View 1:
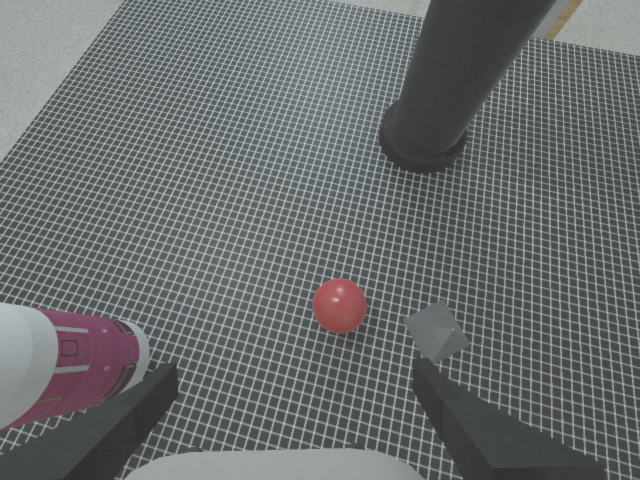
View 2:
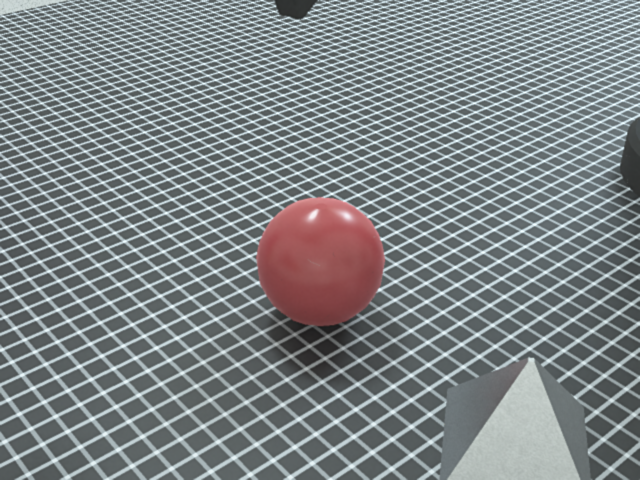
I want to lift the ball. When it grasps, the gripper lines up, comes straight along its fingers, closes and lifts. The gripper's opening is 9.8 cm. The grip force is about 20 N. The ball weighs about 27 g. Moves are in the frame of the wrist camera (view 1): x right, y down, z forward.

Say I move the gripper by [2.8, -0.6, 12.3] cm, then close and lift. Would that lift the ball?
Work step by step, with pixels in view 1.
Open fingertips: [282, 302] and [399, 299]
Their height above the table: 1.7 cm
Way in: clear.
The fingers overlap it by 2.9 cm from their tips.
Width at the pads: 4.4 cm
Once gripped, the pads press on it head-on.
Weight: about 27 g
Center of mass: [339, 305]
The pads can hold that.
Answer: Yes.
